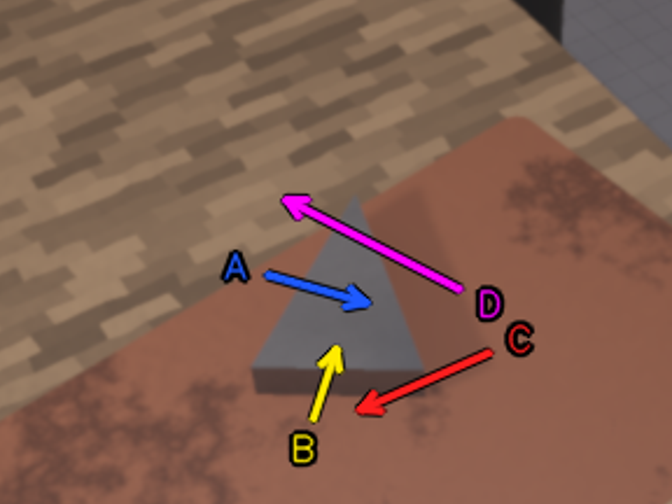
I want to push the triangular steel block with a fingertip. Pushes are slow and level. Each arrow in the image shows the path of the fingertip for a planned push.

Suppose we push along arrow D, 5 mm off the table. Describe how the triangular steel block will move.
It slides, and turns counterclockwise by about 20° (seen from above).
